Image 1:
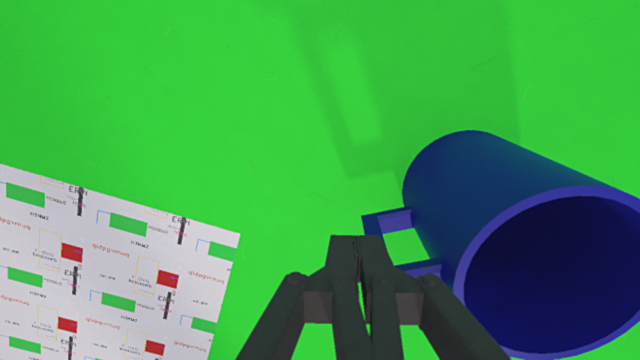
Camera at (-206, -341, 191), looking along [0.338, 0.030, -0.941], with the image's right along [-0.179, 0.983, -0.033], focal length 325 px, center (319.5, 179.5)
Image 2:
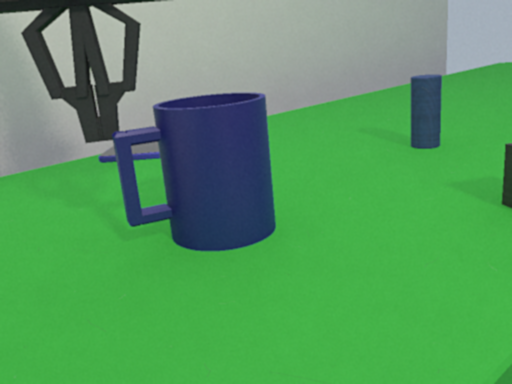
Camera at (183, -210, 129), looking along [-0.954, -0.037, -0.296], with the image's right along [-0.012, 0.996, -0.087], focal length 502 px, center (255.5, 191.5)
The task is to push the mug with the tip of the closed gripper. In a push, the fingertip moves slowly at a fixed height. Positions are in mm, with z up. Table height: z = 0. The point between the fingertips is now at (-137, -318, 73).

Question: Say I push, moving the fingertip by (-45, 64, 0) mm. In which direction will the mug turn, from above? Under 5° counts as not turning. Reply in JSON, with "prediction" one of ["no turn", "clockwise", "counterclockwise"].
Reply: {"prediction": "clockwise"}
